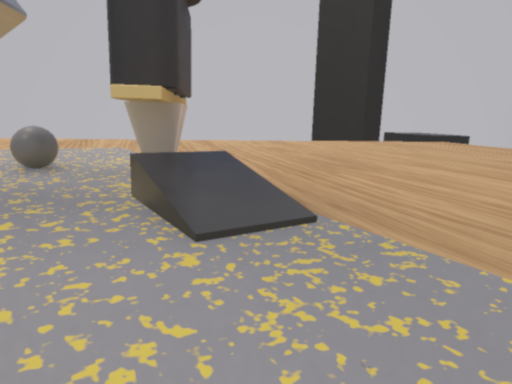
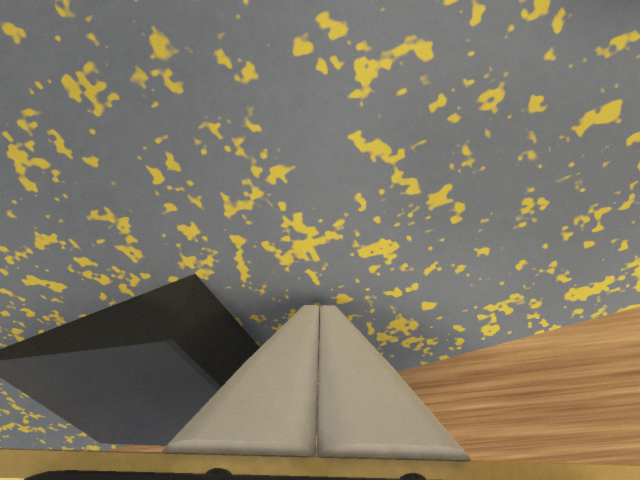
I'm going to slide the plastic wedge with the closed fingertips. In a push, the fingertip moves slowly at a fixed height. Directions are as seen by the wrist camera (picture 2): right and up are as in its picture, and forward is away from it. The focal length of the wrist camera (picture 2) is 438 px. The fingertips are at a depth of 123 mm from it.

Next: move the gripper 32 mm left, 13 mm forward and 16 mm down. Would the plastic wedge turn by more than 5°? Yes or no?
No
